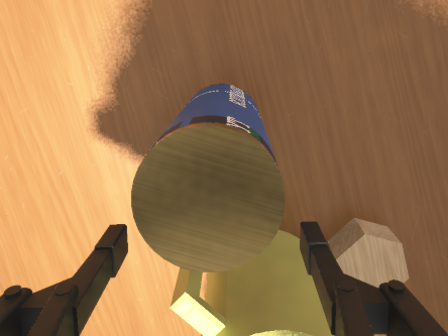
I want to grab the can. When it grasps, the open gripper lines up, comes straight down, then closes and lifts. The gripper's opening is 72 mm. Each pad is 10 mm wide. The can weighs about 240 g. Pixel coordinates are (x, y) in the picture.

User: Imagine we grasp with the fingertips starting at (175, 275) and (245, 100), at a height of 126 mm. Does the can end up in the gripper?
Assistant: Yes
